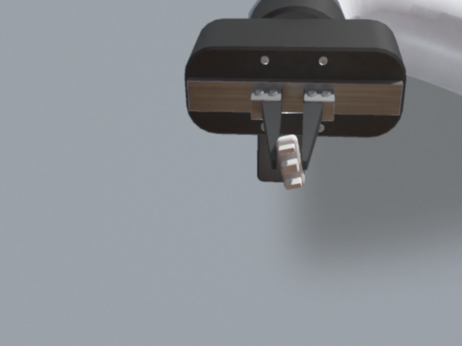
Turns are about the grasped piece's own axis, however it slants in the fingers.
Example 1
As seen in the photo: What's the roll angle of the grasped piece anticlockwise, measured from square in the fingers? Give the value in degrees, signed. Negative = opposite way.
+13

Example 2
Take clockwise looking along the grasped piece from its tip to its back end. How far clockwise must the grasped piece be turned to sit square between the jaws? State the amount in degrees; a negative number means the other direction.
+13

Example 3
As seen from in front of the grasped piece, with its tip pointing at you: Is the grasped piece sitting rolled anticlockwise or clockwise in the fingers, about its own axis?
Anticlockwise
